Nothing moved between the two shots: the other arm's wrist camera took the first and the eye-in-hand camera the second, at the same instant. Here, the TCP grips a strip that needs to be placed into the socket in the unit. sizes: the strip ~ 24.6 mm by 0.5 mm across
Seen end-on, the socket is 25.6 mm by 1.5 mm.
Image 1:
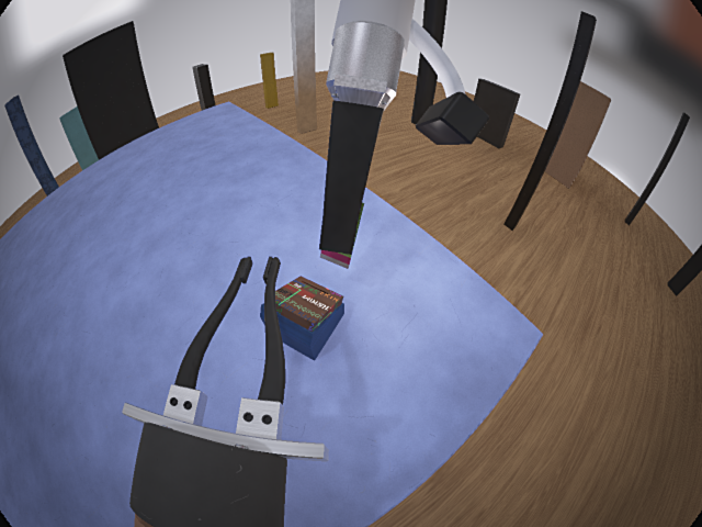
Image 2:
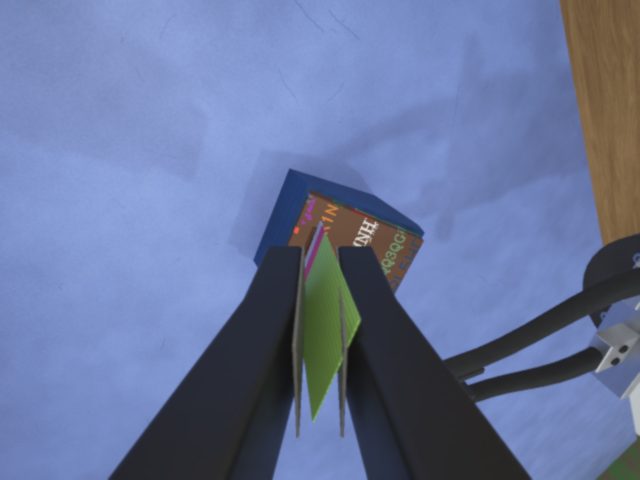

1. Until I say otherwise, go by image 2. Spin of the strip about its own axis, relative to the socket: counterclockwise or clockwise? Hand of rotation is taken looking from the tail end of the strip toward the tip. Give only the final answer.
counterclockwise
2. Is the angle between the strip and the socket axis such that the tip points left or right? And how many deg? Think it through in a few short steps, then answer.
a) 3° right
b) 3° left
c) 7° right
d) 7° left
Tip at (307, 256)
50 mm back along its center line: (332, 362)
If it were straight, that would be at (299, 354)
The difference has a component of 33.9 px right
At about 5.19 px/mm, that's 33.9 / 5.19 = 6.5 mm
Its tail end leans asin(6.5 / 50) = 7° that way, so its tip points left
Answer: d
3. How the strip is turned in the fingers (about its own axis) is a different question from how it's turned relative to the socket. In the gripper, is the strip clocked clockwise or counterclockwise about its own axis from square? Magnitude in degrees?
clockwise, 20°
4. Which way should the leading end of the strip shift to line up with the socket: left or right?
left
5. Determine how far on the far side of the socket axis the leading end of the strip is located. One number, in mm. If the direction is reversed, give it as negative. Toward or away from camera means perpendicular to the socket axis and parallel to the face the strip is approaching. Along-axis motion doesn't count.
-10.8
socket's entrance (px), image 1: (314, 287)
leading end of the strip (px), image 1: (333, 263)
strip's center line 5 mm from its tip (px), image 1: (335, 257)
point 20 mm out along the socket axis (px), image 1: (319, 265)
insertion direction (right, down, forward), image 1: [-0.25, 0.88, 0.40]
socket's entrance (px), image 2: (302, 256)
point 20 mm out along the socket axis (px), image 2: (300, 278)
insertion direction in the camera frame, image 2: [0.00, -0.33, 0.94]
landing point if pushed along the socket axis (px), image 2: (309, 230)
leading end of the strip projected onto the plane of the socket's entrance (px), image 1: (326, 291)
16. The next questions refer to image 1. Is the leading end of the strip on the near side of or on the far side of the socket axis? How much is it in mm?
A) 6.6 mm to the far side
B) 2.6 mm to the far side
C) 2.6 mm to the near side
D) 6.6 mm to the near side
C
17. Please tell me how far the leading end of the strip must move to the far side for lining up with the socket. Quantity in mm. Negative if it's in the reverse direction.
2.6
